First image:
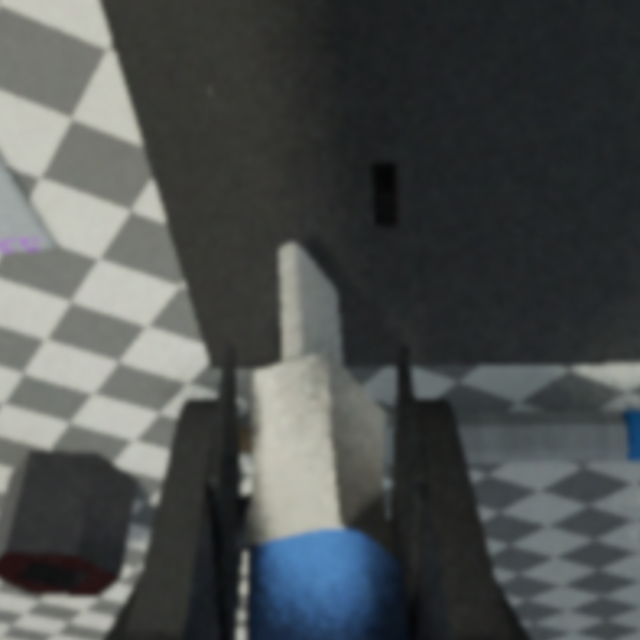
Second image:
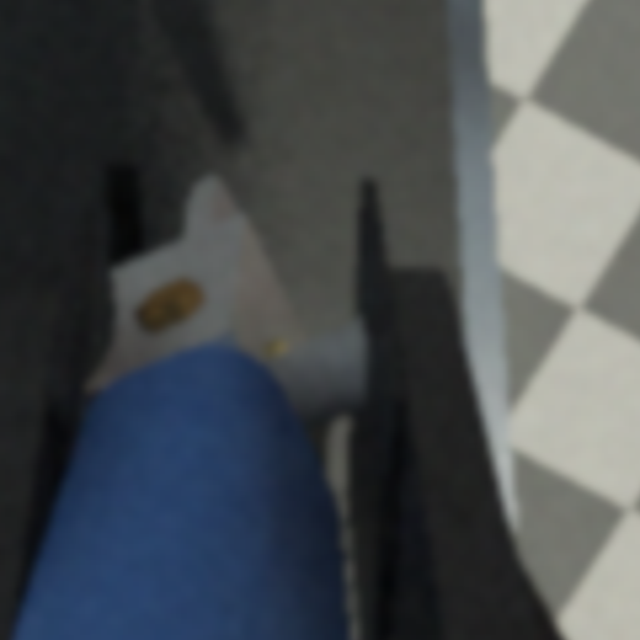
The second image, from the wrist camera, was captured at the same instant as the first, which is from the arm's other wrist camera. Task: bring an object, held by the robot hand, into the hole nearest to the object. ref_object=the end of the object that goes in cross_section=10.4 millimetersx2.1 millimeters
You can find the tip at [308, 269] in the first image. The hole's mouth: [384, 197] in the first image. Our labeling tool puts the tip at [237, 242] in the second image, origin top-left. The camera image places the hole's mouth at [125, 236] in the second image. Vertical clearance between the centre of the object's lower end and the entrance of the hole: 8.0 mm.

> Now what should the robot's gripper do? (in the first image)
Tilt the object's back end 4.6° to the left, pivoting on its tip. Twist it 21.6° clockwise, as seen from its back end. Shift the object 8.0 mm to the right and 2.5 mm toward the viewer. Then push it straight in.
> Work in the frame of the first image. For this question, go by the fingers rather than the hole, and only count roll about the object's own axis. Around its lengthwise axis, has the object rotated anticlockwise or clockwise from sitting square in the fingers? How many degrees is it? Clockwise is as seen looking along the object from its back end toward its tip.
Anticlockwise, 25.9°
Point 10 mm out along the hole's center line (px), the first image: [386, 272]
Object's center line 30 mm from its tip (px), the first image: [325, 561]
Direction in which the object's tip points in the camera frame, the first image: [-0.04, -0.72, 0.69]
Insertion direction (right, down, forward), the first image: [0.04, -0.73, 0.69]
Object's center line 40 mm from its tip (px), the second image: [198, 604]
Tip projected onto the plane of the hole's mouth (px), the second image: [232, 201]
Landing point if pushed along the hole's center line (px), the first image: [311, 211]
